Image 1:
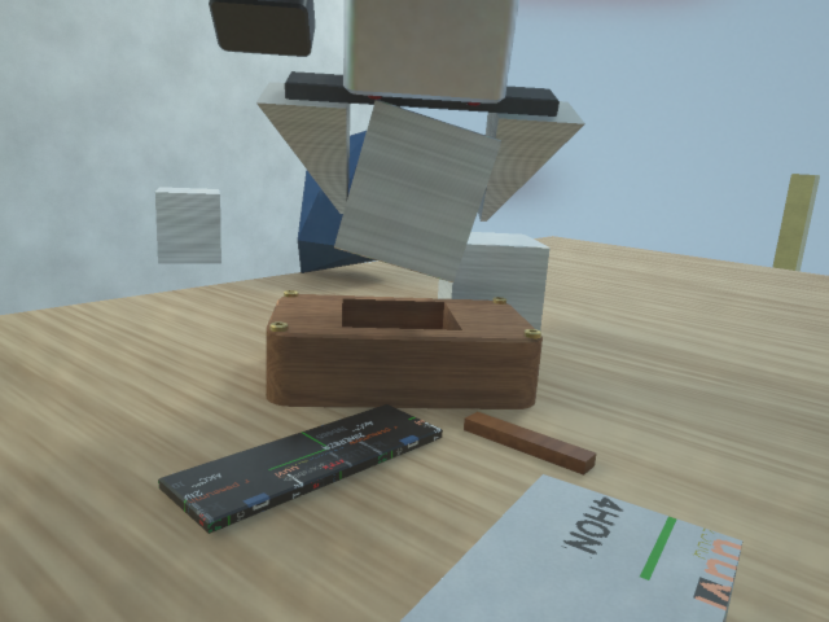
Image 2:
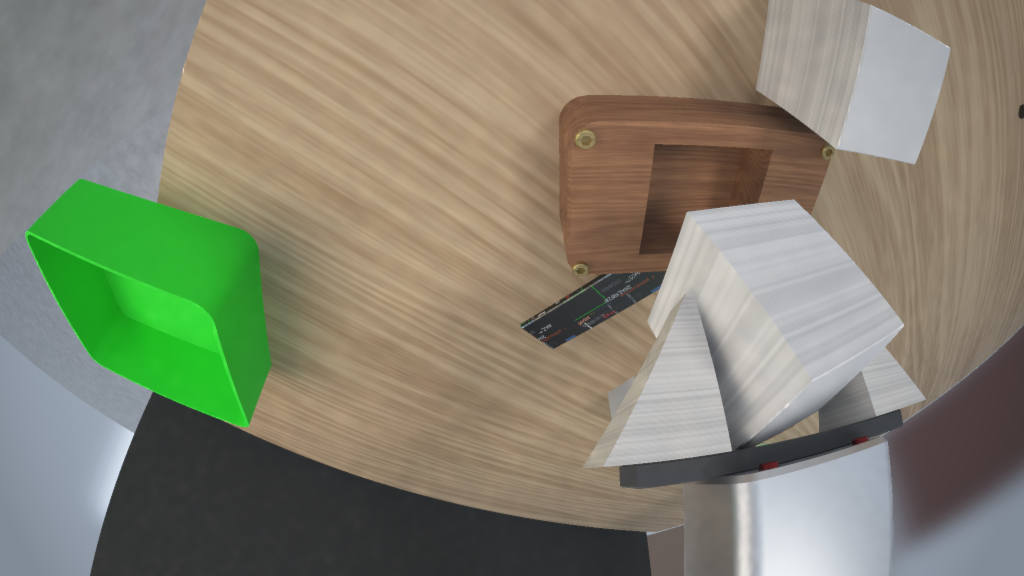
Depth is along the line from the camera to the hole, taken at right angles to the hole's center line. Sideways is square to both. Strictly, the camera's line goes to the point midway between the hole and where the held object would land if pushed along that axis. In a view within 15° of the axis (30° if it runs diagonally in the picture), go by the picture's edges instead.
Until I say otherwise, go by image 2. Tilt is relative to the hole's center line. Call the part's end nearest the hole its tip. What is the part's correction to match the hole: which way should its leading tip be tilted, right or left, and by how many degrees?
Right, 8 degrees
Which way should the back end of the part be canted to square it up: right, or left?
It should be canted left.
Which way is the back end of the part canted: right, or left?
It's canted right.
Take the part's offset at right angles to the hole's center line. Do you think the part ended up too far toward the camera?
No
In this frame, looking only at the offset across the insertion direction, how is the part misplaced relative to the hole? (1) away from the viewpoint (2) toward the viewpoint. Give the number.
1
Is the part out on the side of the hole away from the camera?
Yes
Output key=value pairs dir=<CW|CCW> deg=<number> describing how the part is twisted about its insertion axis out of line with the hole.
dir=CW deg=4
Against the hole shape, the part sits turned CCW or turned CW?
CW
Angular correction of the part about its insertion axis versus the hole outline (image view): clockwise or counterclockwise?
counterclockwise
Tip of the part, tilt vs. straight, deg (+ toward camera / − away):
12°
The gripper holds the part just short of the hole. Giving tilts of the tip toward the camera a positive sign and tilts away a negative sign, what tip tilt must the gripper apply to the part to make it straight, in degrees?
-12°
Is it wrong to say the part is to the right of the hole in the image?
Yes
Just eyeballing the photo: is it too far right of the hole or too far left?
It's too far left.
